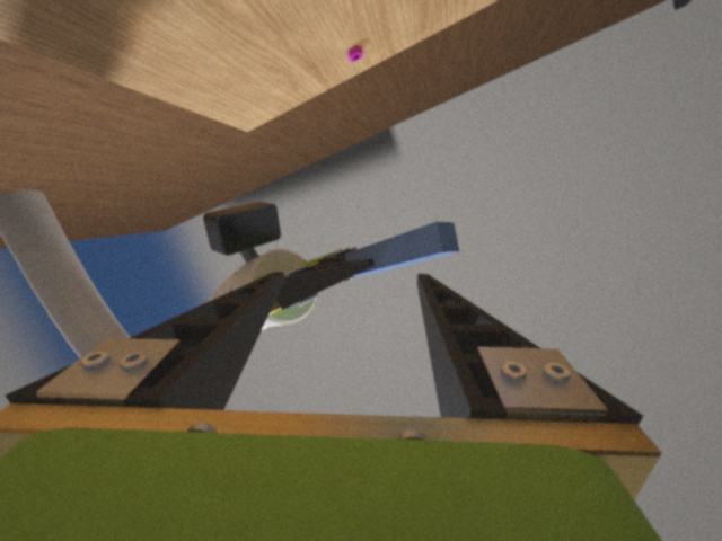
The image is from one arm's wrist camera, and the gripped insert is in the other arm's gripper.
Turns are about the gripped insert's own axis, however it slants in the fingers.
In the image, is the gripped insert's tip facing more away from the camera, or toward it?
toward
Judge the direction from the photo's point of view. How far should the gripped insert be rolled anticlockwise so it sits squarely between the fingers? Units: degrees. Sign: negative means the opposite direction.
16.3
